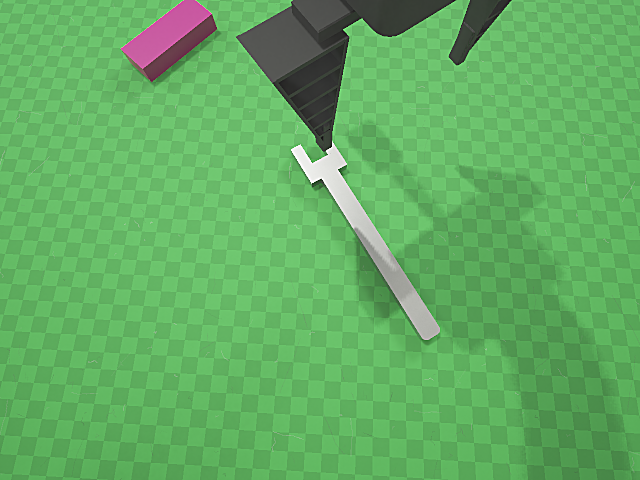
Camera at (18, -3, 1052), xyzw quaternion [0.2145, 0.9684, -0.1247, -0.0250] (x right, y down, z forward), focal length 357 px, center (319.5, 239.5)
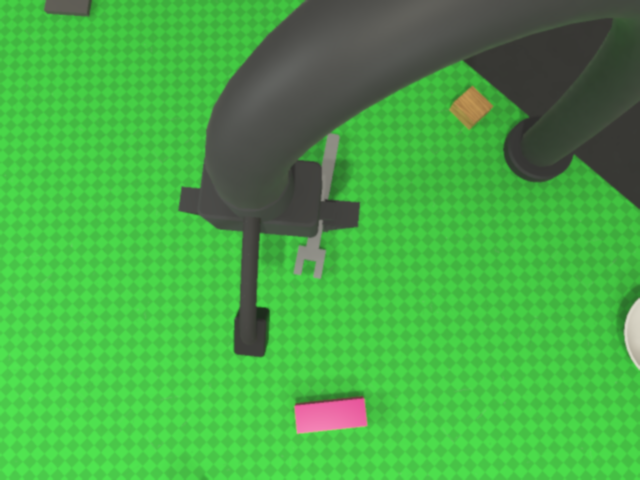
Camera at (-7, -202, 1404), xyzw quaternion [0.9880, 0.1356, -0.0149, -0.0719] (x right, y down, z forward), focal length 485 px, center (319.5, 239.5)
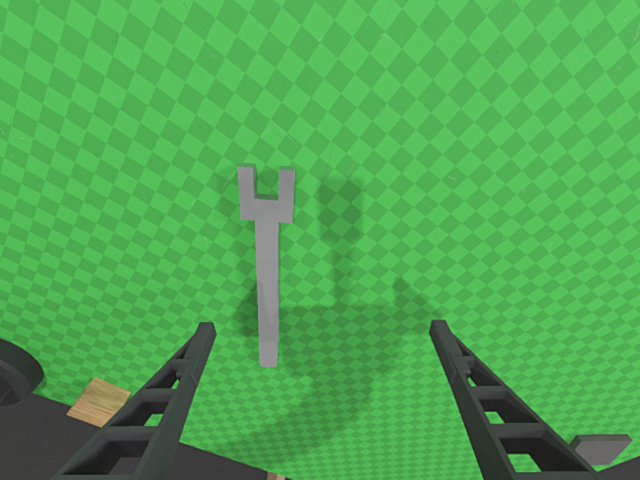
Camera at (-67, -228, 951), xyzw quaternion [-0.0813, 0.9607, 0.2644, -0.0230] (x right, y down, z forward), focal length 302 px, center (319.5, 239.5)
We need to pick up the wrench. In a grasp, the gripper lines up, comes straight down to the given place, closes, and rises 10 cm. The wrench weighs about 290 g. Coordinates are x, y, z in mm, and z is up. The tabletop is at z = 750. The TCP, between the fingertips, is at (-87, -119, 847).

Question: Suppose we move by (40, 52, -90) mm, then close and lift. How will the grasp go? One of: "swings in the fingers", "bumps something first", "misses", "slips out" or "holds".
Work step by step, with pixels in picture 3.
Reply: Open fingertips: (198, 283) and (325, 281)
Their height above the table: 7 mm
Way in: clear.
The fingers overlap it by 3 mm from their tips.
Width at the pads: 17 mm
Once gripped, the pads press on it about 5° from head-on.
Weight: about 290 g
Center of mass: (268, 275), 6 mm horizontally from the middle of where it's gripped
The pads can hold that.
Answer: holds

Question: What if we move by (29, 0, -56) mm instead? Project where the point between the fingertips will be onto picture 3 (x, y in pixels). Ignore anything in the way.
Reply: (276, 254)

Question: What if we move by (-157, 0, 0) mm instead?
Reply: (613, 362)

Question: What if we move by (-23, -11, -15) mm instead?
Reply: (370, 295)

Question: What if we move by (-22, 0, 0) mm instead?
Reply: (365, 332)

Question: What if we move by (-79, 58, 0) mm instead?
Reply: (434, 409)

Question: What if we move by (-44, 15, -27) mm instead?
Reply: (389, 318)

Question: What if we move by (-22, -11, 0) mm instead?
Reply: (373, 315)

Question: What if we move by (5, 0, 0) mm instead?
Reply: (312, 326)
